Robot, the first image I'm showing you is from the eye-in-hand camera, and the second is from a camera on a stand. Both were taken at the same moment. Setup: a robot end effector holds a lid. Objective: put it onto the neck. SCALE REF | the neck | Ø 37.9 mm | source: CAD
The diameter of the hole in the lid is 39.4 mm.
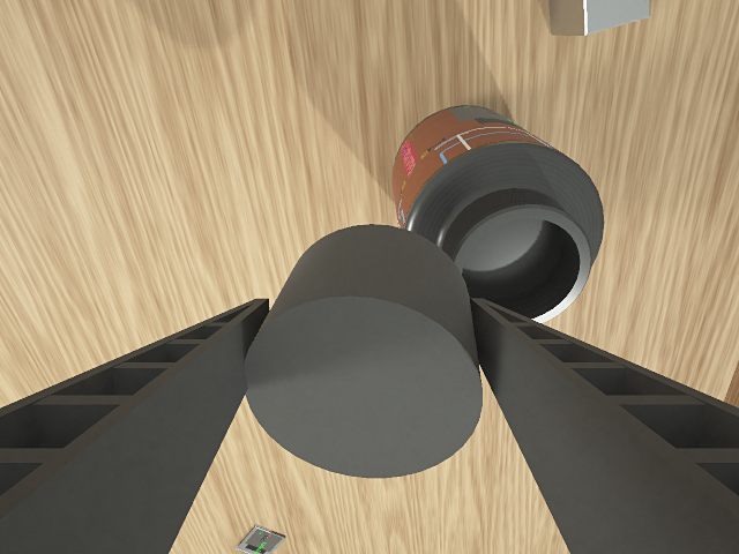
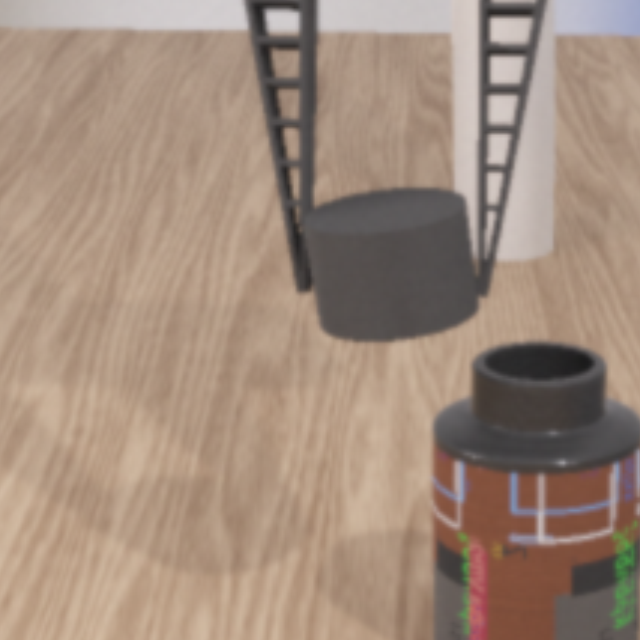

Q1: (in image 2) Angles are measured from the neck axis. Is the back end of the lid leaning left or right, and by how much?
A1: Left, 6.6°
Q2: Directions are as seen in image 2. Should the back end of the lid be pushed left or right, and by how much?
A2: Right, 6.6°
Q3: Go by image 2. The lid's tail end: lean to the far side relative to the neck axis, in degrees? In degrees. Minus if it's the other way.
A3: -0.5
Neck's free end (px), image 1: (520, 273)
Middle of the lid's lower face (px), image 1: (376, 308)
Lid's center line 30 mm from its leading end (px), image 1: (360, 397)
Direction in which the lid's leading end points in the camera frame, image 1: [0.11, -0.48, 0.87]
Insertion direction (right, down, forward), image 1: [0.00, -0.47, 0.88]
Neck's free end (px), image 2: (539, 361)
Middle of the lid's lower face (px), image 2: (400, 315)
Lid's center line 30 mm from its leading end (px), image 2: (385, 211)
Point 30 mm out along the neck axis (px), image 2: (540, 259)
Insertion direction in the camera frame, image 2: [-0.04, 0.94, 0.34]
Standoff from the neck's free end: 13.6 mm
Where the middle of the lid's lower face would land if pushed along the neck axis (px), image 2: (400, 361)
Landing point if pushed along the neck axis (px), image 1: (375, 281)
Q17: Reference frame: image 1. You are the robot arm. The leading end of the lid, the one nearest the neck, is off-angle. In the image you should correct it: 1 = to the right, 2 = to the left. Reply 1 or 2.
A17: 2
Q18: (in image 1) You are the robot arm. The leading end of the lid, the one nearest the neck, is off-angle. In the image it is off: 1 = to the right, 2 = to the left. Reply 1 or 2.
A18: 1
